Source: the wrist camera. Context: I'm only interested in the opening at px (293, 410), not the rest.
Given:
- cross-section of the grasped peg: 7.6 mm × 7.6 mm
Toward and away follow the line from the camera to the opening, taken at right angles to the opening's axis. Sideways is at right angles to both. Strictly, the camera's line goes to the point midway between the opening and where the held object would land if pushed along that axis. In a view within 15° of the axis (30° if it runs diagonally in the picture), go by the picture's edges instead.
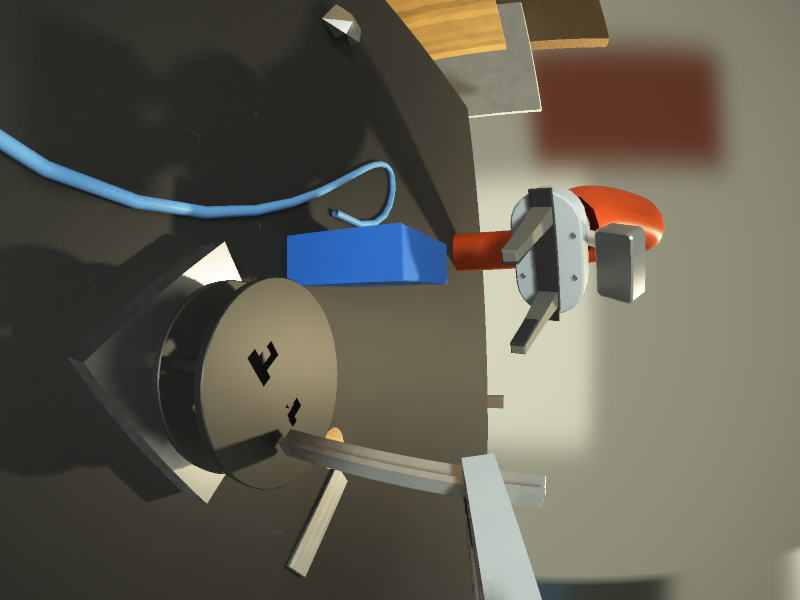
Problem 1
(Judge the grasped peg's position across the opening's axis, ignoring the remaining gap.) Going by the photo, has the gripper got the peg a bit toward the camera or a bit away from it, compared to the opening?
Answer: A bit toward the camera, 4.8 mm.
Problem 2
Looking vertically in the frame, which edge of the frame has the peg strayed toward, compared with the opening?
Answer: The bottom edge
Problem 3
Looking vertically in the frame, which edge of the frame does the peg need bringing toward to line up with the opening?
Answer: The top edge
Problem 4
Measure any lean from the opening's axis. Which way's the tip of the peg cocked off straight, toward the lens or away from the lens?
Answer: Toward
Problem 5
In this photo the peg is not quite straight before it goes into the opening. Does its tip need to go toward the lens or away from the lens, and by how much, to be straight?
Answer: Away from the lens, 4°
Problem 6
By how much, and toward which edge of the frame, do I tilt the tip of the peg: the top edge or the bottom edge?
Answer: 4° toward the bottom edge
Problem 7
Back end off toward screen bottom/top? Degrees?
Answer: Toward screen bottom, 4°
